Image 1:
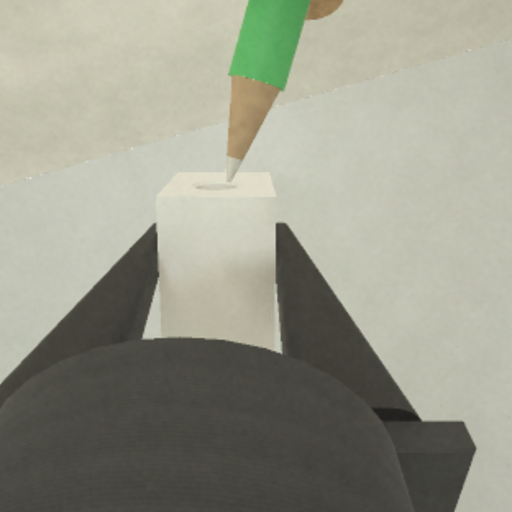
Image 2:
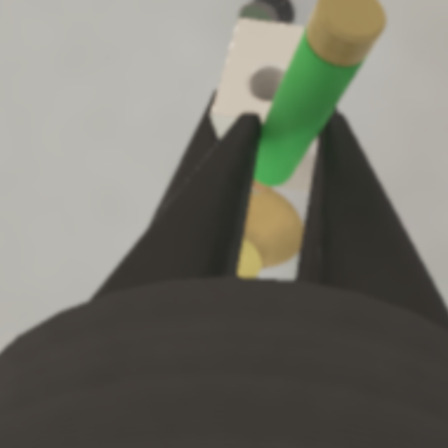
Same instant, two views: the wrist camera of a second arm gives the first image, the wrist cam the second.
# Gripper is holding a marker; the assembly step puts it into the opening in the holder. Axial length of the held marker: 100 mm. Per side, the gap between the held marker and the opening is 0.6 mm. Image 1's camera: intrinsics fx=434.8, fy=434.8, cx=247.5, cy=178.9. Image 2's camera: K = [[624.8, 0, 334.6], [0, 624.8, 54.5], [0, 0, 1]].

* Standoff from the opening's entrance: 10.1 mm
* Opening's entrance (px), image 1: (216, 184)
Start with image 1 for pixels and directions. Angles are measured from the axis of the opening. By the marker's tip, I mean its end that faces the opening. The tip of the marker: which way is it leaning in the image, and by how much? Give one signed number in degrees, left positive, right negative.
16.2°
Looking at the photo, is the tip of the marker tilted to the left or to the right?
To the left.
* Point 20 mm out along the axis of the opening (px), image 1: (215, 127)
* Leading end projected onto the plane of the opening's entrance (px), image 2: (258, 203)
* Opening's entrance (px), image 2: (268, 81)
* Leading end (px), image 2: (255, 192)
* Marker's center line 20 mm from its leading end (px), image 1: (250, 101)
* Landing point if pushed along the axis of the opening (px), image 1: (228, 221)
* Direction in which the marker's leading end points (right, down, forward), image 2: [-0.29, 0.52, 0.80]
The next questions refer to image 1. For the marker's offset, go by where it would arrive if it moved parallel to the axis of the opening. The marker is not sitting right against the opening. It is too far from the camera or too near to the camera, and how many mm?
Too near to the camera, by 45.8 mm.
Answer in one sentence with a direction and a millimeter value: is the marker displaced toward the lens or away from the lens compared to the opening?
It is displaced 45.8 mm toward the lens.
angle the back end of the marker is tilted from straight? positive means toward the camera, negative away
-2.4°
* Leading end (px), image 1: (228, 181)
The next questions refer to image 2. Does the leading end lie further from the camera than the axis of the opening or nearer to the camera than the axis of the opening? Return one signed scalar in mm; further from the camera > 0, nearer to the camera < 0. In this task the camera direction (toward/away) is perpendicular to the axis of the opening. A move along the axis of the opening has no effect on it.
-44.2
